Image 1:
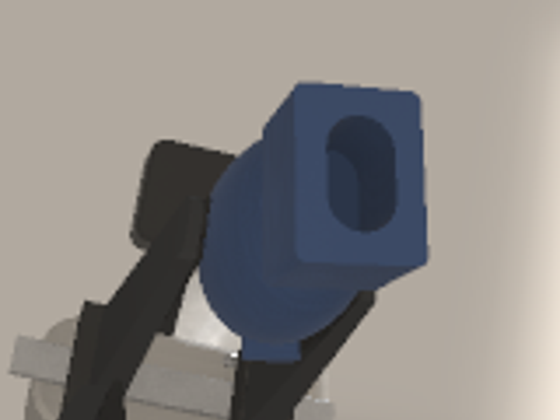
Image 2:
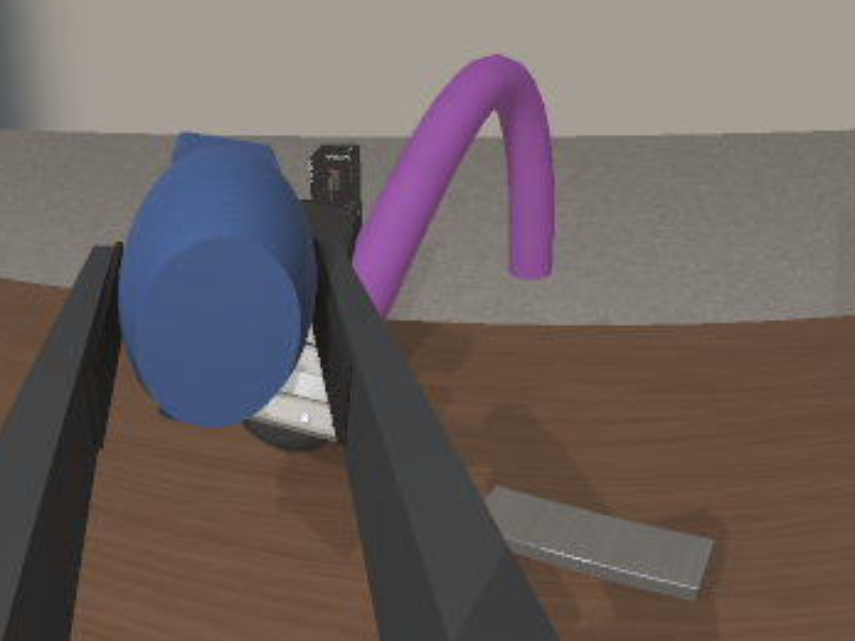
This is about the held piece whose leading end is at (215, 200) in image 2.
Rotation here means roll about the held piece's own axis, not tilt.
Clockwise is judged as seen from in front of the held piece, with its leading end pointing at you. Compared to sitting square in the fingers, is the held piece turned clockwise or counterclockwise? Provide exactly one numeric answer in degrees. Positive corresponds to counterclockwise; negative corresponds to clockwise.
10

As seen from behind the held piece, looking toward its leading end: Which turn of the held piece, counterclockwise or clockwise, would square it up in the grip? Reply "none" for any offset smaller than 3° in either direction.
Counterclockwise

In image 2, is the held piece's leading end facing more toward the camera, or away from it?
Away

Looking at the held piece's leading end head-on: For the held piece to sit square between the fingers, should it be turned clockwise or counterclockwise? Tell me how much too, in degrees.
10° clockwise
